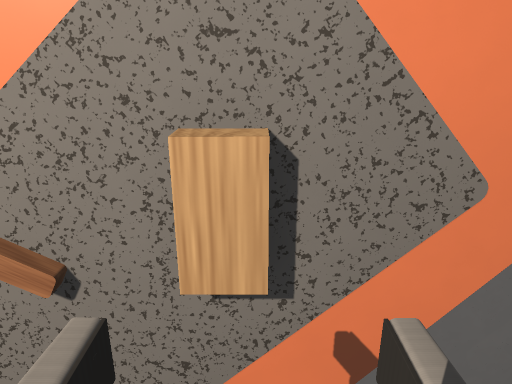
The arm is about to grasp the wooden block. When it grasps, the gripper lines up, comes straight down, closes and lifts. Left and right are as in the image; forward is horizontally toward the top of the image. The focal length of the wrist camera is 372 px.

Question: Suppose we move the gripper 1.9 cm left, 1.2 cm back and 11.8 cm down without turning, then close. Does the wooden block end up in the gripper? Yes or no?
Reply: No

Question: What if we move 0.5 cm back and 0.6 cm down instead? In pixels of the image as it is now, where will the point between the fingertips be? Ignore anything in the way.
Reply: (246, 348)

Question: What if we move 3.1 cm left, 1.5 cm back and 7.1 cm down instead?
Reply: (184, 266)
